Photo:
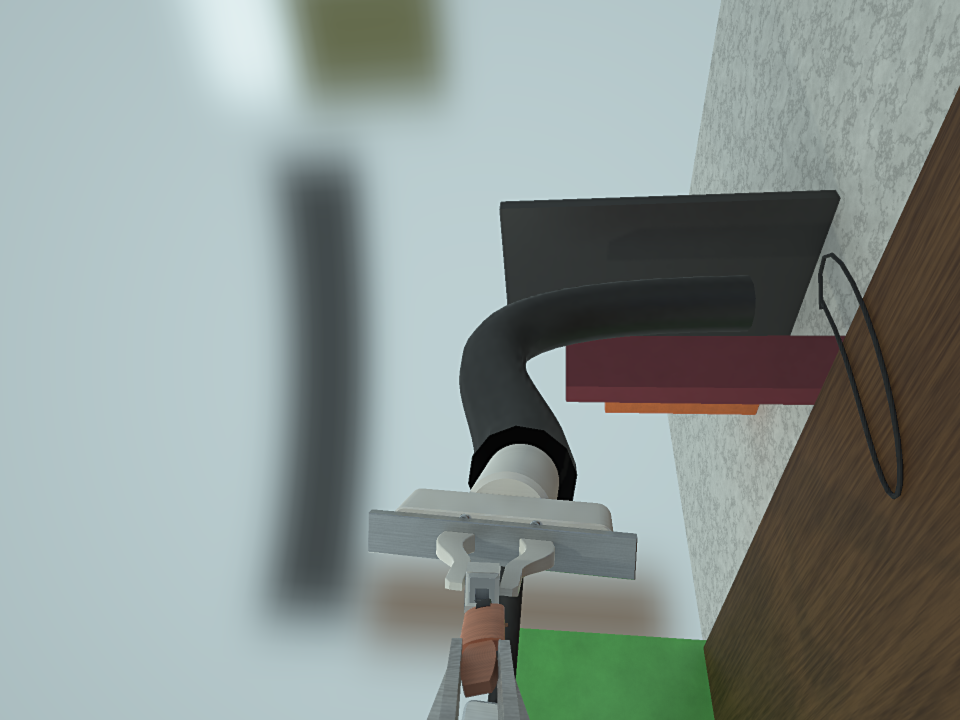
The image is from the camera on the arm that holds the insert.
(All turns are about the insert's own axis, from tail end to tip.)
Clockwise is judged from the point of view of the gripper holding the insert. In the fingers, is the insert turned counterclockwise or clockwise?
Counterclockwise

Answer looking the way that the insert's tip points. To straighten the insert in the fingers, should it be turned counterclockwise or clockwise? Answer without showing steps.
Clockwise

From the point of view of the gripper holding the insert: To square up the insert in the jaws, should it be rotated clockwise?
Yes

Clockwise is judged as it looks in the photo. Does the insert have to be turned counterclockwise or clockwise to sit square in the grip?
Clockwise
